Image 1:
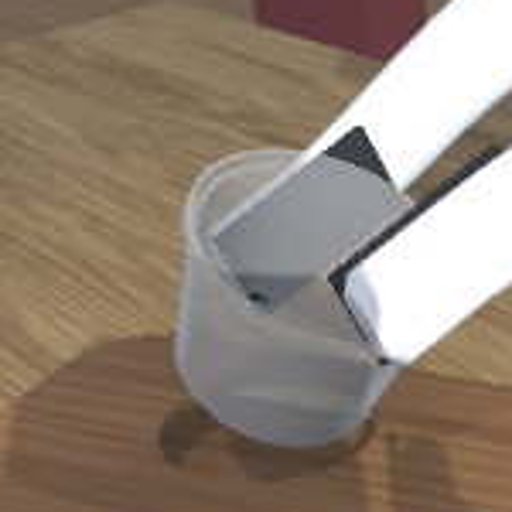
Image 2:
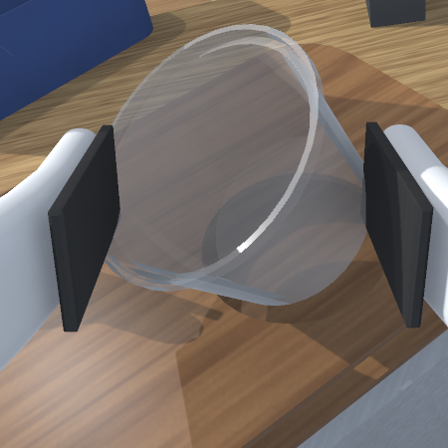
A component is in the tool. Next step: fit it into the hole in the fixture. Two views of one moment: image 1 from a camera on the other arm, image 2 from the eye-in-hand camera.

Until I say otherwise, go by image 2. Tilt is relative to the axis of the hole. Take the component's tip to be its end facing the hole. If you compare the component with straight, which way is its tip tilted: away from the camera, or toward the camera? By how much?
Away from the camera, 11 degrees

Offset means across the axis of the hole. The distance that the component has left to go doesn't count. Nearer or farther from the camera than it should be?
nearer

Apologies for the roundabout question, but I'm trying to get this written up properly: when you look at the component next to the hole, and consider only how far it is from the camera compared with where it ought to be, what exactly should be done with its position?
Move it farther from the camera

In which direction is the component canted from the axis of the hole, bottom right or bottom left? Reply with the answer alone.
right

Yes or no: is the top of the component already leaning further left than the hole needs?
yes
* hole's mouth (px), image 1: [267, 426]
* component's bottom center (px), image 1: [273, 370]
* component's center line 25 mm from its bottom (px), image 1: [319, 260]
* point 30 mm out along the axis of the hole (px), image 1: [249, 263]
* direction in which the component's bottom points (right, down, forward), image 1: [-0.29, 0.61, 0.74]
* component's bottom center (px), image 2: [288, 215]
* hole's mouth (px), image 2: [294, 240]
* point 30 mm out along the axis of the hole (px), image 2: [271, 126]
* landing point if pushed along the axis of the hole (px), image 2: [294, 249]
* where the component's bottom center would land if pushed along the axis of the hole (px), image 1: [279, 423]

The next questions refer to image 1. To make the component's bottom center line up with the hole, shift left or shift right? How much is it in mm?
left, 2.1 mm

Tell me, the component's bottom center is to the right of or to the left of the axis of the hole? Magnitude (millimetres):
right, 2.1 mm

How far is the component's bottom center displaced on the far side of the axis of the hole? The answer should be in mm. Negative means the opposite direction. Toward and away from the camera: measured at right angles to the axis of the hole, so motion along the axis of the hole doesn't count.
0.8

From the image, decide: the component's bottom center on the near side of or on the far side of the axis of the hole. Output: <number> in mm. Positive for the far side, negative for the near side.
0.8

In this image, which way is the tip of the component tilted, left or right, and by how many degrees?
Left, 21 degrees

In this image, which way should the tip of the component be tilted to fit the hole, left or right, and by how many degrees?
Right, 21 degrees
